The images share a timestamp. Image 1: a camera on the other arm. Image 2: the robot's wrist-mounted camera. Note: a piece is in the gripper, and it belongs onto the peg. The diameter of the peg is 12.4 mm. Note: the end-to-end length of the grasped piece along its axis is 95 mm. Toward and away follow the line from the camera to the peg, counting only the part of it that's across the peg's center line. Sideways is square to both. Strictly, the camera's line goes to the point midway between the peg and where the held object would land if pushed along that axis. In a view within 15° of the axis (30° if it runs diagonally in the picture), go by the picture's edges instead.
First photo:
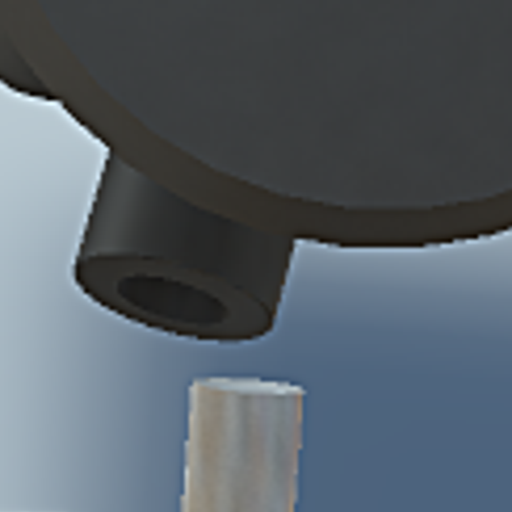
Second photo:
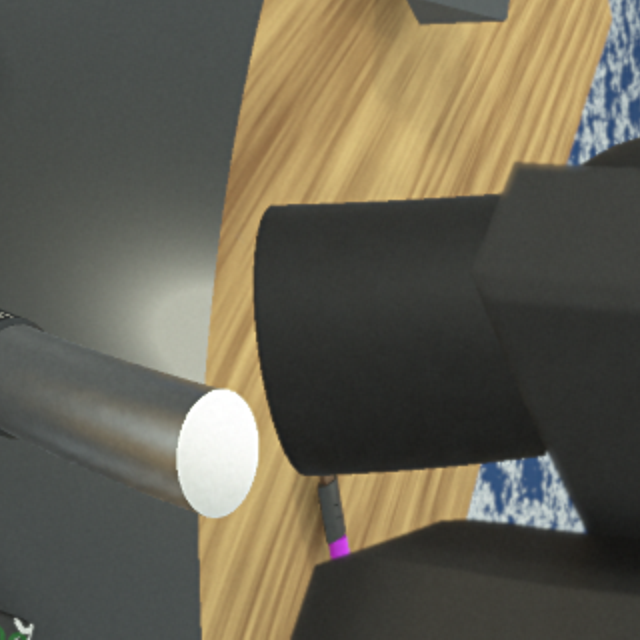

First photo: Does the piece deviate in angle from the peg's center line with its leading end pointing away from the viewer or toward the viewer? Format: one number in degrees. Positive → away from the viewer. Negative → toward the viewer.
-24
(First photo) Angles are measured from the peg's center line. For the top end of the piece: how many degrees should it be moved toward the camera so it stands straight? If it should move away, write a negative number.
+24°
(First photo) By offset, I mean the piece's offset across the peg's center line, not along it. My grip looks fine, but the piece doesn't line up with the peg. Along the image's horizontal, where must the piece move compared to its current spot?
To the right of it.
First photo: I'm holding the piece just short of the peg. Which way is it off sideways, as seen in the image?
Left.
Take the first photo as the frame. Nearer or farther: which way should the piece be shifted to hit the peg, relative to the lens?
Nearer
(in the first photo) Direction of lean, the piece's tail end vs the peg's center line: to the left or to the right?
right
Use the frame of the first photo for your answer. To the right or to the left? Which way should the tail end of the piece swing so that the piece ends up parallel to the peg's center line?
left
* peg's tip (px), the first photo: [248, 385]
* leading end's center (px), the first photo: [172, 300]
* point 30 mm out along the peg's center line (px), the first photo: [269, 115]
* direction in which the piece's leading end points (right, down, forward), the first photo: [-0.23, 0.90, -0.36]
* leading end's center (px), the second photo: [285, 340]
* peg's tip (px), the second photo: [219, 454]
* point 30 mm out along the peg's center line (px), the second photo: [523, 522]
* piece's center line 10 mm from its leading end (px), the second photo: [396, 335]
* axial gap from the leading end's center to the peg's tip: 8 mm
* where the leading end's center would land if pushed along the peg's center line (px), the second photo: [214, 324]
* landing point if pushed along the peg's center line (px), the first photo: [167, 371]
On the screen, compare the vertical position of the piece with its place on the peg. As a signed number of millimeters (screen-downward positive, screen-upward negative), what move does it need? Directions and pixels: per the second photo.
+12 mm
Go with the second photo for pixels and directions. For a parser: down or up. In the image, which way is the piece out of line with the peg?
up
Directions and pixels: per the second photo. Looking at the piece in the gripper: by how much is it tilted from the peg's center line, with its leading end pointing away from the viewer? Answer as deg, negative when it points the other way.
-22
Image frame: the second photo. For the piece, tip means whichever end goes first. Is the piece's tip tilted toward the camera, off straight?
Yes.
